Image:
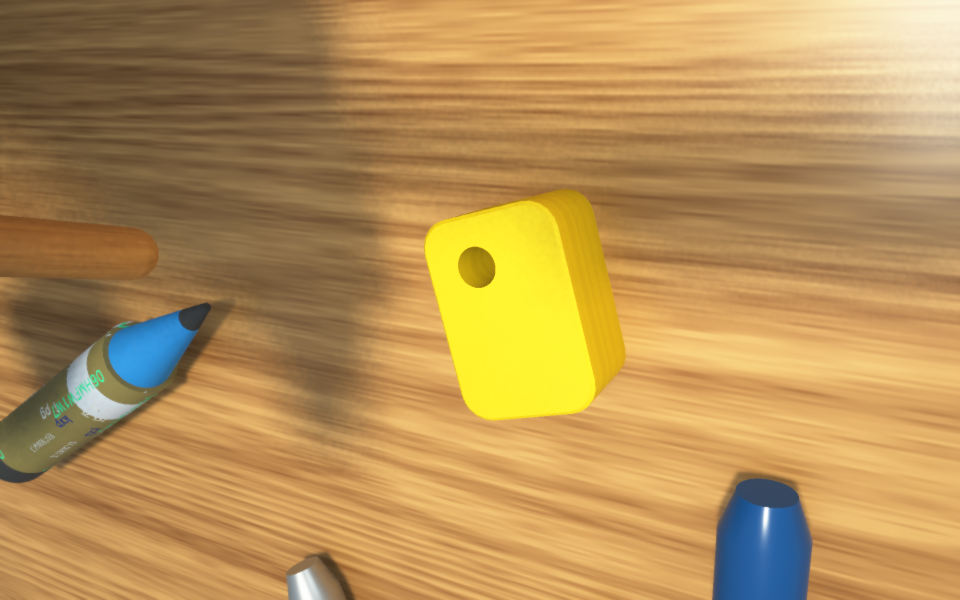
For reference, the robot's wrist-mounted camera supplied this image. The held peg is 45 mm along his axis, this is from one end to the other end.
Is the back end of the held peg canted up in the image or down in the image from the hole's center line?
Up

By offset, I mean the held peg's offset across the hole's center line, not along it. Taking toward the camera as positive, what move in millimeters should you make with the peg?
19.0 mm

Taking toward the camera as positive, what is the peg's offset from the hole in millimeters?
-19.0 mm
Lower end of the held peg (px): [152, 255]
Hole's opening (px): [476, 267]
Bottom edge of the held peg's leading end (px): [154, 266]
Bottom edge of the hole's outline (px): [482, 287]
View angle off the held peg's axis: 54°
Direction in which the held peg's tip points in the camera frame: [0.50, 0.00, 0.87]
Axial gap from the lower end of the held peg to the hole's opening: 43.1 mm
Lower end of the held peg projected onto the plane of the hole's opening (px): [357, 209]
